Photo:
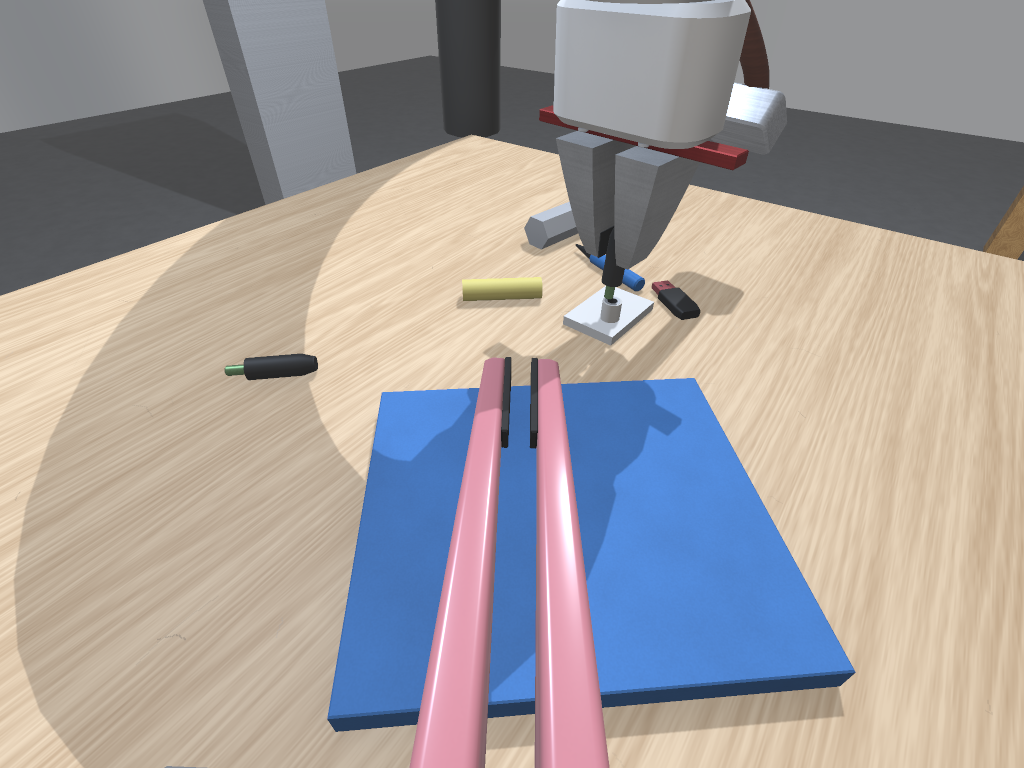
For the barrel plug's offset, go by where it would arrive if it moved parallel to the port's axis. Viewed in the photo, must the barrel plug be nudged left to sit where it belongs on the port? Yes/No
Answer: No

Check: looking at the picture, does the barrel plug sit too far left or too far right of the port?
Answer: Too far left

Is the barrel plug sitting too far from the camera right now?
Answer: Yes

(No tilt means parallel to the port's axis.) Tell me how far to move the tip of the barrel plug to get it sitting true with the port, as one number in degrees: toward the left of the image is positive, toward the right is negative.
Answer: -2°

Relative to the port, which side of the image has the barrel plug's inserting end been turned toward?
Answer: Left

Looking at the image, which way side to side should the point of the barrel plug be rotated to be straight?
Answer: Right
